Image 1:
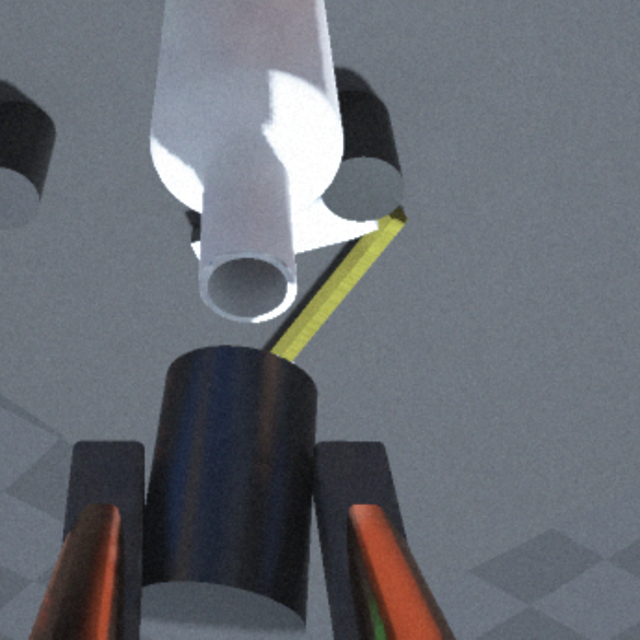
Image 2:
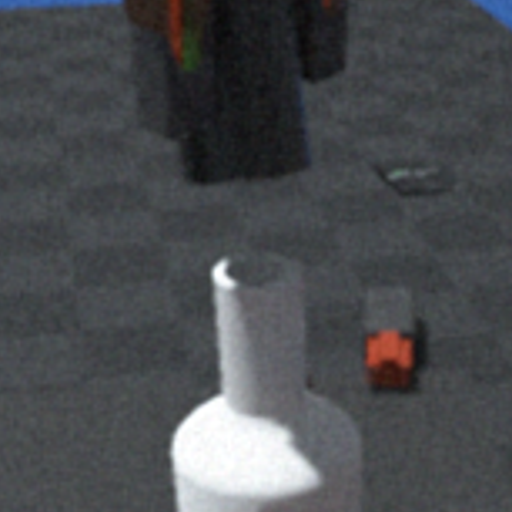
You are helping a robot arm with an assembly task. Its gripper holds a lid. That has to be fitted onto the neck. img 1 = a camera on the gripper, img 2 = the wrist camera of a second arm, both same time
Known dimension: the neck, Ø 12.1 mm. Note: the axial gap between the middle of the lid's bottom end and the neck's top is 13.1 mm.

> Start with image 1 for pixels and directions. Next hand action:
Swing the lid's tail end 6° to the right and 13° toward the viewer, pivoting on its leading end. Shift the lid 0.8 mm to the right and 1.7 mm toward the viewer. Then slide it straight on.
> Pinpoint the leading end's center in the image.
[241, 384]
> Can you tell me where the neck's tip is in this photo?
[247, 288]
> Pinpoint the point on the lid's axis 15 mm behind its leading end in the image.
[226, 522]
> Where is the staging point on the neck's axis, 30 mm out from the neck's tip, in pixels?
[249, 513]
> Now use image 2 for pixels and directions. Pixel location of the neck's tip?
[258, 270]
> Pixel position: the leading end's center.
[247, 173]
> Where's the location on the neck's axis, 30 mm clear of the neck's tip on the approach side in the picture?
[246, 44]
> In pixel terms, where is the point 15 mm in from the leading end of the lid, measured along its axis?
[230, 53]
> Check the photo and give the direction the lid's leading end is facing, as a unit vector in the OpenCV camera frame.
[0.10, 0.93, 0.36]
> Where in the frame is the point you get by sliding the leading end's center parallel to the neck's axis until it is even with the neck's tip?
[253, 265]
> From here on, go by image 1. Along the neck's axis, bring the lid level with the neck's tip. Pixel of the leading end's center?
[241, 298]
